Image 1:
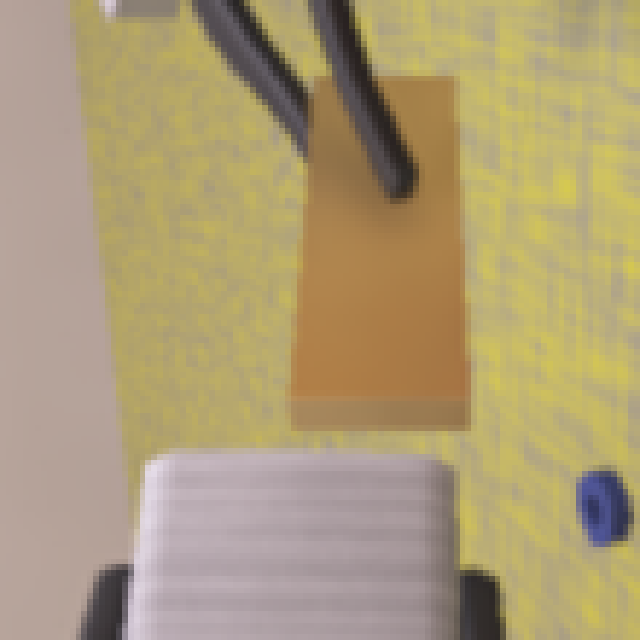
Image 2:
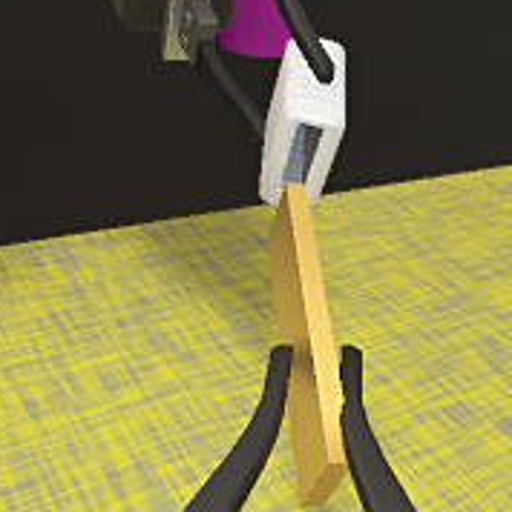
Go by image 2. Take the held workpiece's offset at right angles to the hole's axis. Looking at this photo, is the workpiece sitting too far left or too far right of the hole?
It's sitting too far left.

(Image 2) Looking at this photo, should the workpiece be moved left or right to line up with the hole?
It should be moved right.

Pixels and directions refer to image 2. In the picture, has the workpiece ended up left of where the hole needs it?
Yes

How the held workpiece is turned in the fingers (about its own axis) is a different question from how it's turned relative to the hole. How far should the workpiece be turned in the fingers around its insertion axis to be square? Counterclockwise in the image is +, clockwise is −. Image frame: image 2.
17.7°

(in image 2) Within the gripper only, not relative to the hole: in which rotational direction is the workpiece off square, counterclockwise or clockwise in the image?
Clockwise

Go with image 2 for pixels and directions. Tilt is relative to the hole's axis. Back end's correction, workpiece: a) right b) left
b

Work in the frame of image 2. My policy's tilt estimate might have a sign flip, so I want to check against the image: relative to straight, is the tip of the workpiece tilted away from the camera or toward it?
The tip is tilted toward the camera.

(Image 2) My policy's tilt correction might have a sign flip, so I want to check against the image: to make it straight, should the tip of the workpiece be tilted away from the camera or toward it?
The tip should be tilted away from the camera.

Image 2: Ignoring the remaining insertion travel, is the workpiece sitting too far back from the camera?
Yes.

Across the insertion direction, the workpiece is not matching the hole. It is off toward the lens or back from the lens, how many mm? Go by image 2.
Back from the lens, 9.4 mm.

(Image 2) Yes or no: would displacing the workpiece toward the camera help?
Yes
